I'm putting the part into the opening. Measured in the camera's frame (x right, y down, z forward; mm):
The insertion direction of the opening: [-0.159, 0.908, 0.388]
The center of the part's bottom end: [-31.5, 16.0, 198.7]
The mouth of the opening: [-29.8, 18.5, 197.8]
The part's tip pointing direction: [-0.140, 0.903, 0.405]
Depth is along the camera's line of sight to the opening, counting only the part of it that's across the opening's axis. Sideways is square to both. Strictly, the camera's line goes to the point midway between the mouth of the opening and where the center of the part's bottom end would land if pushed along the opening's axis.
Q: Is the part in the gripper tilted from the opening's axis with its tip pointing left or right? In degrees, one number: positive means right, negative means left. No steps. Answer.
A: 1

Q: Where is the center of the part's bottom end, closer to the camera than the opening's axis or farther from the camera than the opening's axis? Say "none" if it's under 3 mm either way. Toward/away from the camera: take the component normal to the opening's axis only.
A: none

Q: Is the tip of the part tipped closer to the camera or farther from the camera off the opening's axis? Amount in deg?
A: 1° farther
